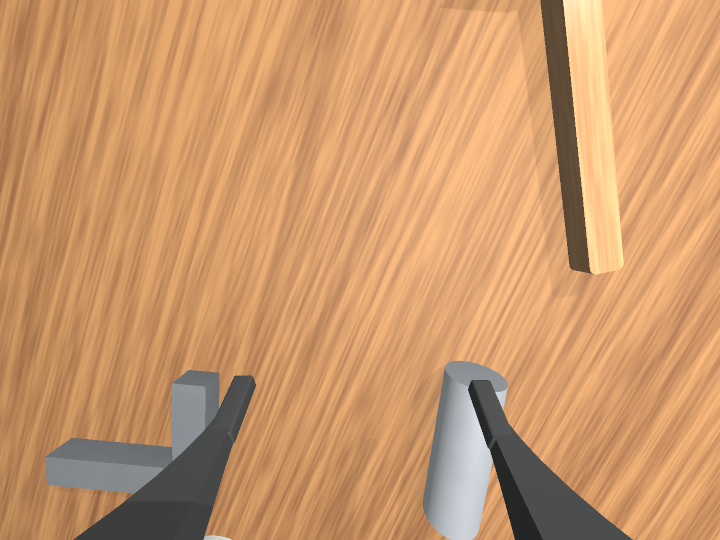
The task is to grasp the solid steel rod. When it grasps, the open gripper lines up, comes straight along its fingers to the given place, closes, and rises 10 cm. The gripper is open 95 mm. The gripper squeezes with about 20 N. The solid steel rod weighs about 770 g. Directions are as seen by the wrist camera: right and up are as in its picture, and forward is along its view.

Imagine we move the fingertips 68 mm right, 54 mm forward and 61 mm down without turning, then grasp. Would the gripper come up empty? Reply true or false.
false

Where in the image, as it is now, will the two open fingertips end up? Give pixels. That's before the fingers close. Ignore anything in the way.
(393, 441) and (541, 444)
